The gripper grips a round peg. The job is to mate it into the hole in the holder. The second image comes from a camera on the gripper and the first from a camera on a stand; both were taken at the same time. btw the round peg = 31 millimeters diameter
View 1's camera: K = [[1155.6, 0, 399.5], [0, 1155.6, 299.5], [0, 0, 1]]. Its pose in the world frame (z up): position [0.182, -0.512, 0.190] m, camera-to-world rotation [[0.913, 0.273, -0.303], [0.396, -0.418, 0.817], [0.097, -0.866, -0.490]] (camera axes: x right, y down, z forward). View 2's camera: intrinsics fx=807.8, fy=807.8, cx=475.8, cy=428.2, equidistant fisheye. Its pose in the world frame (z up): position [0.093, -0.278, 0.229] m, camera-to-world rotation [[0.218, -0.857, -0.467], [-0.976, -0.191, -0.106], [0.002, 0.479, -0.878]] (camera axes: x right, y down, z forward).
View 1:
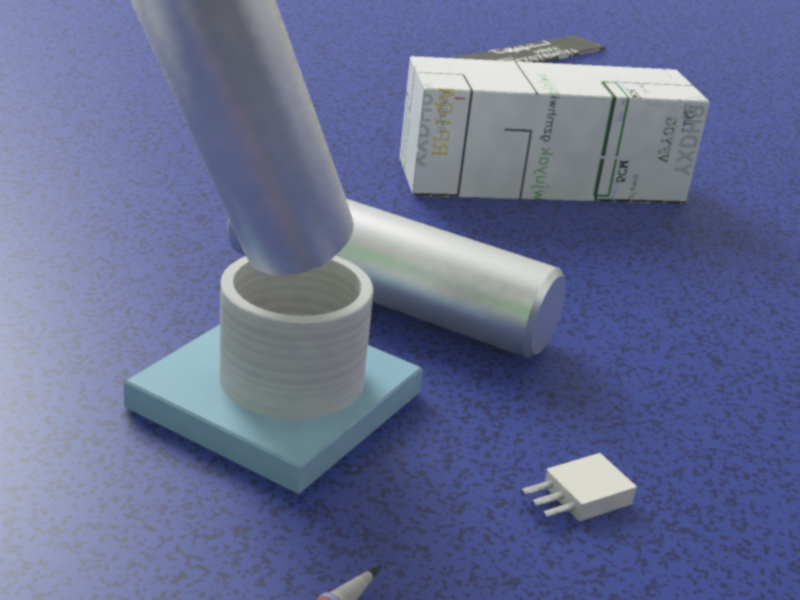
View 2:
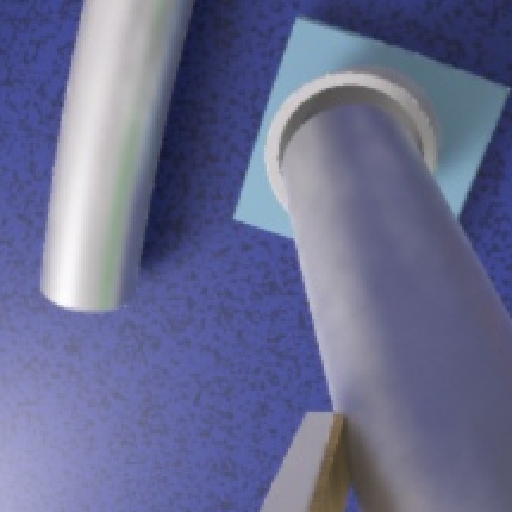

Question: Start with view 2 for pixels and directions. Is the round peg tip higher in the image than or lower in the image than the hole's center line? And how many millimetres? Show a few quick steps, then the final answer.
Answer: Tip at [348, 163], hole at [349, 157]
Gap along the axis ≈ 14.1 mm
Pushed straight in, it lands at [356, 153]
Its miss has a component of 3.2 px up in the image
Scale that way ≈ 3.97 px/mm
Offset = 3.2 / 3.97 = 0.8 mm
Answer: 0.8 mm higher
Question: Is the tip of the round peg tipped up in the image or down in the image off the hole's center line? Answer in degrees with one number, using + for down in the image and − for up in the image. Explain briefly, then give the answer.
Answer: Tip at [348, 163]
50 mm back along its center line: [393, 283]
If it were straight, that would be at [305, 214]
The difference has a component of 78.2 px down in the image
At about 5.5 px/mm, that's 78.2 / 5.5 = 14.2 mm
Its back end leans asin(14.2 / 50) = 16° that way, so its tip points up in the image
Answer: -16
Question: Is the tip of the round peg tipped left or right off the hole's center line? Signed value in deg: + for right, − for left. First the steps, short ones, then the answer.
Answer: Tip at [348, 163]
50 mm back along its center line: [393, 283]
If it were straight, that would be at [305, 214]
The difference has a component of 80.7 px right
At about 5.67 px/mm, that's 80.7 / 5.67 = 14.2 mm
Its back end leans asin(14.2 / 50) = 16° that way, so its tip points left
Answer: -16
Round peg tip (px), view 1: [301, 241]
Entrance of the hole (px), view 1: [297, 282]
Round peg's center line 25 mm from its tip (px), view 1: [272, 170]
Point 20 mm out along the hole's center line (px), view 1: [301, 219]
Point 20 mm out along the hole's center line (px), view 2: [336, 171]
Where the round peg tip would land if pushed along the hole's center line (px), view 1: [298, 286]
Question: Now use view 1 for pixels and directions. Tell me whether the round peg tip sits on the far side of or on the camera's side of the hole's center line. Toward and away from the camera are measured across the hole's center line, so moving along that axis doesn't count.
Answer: Camera's side
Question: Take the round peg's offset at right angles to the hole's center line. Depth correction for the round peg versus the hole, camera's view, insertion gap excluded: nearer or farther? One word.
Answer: farther
